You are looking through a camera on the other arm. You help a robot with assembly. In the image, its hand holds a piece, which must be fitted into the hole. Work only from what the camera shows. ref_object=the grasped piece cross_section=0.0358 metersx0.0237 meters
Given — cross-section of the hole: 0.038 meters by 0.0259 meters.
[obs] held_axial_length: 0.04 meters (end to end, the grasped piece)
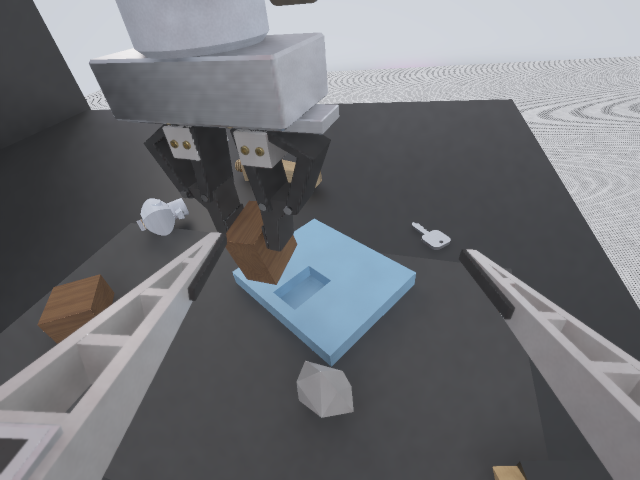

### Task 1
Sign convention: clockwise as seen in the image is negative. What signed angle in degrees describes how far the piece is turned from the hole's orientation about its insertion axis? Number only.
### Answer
24
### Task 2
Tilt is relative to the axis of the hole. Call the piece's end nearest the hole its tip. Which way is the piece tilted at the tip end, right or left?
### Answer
Right
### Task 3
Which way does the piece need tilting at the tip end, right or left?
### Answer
Left
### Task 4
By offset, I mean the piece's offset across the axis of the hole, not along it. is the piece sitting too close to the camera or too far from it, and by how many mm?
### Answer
too close to the camera, 1.9 mm
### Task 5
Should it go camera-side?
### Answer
No.
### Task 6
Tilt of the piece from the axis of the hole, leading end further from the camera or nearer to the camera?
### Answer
further
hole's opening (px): (302, 286)
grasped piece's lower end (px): (273, 261)
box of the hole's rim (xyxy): [273, 265, 331, 310]
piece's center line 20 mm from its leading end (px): (262, 242)
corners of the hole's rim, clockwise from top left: (273, 292), (308, 265), (331, 280), (294, 310)
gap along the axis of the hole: 33.6 mm
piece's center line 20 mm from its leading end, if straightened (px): (267, 239)
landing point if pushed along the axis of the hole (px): (281, 293)
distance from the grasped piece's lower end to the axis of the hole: 17.0 mm
